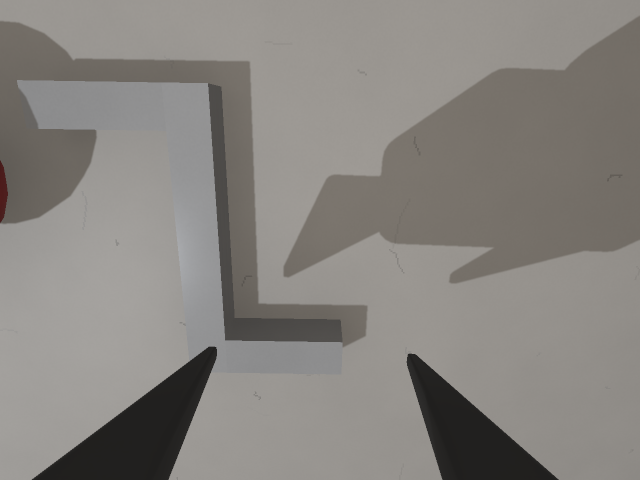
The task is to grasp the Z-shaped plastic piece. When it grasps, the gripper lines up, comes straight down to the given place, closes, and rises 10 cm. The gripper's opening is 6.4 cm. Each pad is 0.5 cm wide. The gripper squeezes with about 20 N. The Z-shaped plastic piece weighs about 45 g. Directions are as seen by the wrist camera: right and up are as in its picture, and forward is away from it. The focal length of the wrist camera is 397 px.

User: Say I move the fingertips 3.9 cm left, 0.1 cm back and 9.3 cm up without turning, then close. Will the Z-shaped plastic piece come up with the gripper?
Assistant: No.

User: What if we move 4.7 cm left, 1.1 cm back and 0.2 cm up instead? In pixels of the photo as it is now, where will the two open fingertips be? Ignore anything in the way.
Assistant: (55, 353) and (263, 361)

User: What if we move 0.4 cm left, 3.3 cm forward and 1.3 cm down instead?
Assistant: (226, 360) and (379, 366)

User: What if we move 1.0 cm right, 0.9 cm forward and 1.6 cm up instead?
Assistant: (250, 298) and (428, 305)
